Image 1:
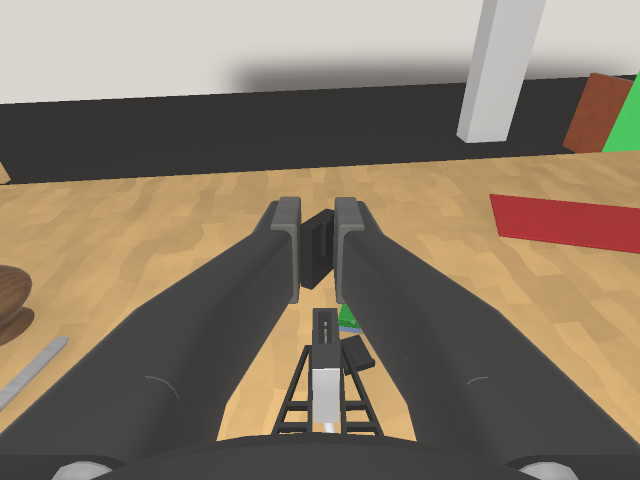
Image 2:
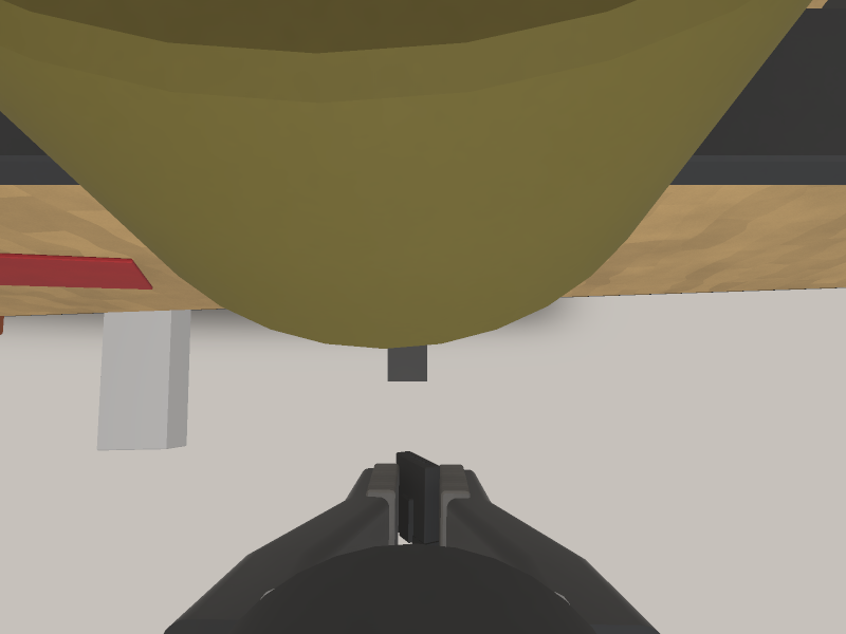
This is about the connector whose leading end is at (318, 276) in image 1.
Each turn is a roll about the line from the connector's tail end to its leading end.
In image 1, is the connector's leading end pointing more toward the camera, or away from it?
Away

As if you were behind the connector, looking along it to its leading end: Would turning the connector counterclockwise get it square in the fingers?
Yes
